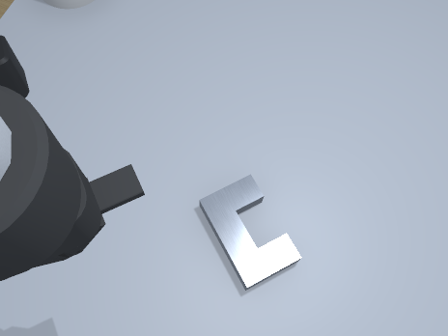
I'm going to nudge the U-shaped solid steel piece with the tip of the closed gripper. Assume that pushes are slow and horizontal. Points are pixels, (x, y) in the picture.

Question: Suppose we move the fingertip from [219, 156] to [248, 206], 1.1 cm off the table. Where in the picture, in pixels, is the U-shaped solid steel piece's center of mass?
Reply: [244, 232]

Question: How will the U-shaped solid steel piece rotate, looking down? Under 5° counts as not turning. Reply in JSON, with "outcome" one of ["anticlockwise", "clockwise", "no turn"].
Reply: {"outcome": "clockwise"}
